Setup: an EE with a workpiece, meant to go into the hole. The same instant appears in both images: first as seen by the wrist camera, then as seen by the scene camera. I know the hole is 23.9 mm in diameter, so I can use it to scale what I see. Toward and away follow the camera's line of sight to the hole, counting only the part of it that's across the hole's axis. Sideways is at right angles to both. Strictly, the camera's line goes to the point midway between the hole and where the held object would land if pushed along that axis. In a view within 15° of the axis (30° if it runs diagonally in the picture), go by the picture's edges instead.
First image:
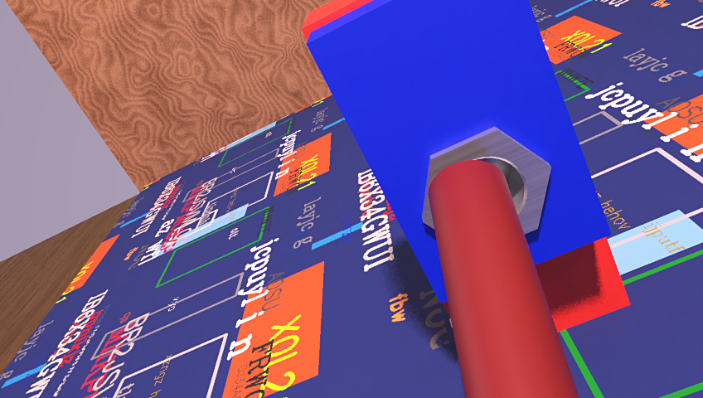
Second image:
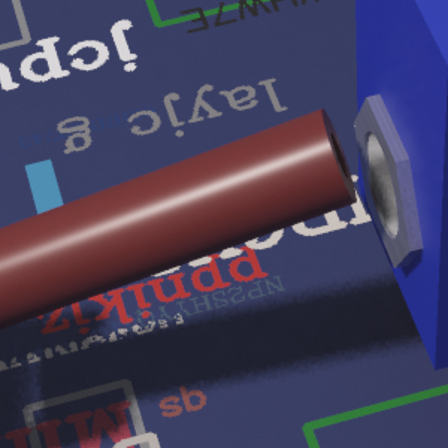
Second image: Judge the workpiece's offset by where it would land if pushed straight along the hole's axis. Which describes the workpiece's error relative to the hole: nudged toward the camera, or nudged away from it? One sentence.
It's nudged toward the camera.

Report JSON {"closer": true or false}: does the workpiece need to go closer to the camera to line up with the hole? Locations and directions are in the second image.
{"closer": false}

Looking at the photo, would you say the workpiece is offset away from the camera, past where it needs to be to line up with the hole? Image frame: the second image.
No

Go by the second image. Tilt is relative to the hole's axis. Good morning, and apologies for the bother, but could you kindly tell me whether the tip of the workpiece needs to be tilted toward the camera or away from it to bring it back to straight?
Away

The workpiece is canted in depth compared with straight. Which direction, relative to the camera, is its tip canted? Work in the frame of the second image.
Toward the camera

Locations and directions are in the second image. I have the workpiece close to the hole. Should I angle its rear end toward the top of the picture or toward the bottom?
Top

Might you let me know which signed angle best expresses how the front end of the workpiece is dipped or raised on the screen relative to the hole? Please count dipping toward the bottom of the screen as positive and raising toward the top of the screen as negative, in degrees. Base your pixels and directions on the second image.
-6°

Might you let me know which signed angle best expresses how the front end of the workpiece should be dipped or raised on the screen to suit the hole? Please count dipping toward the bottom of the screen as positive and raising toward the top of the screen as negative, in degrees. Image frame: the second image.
+6°

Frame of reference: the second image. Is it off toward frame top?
Yes
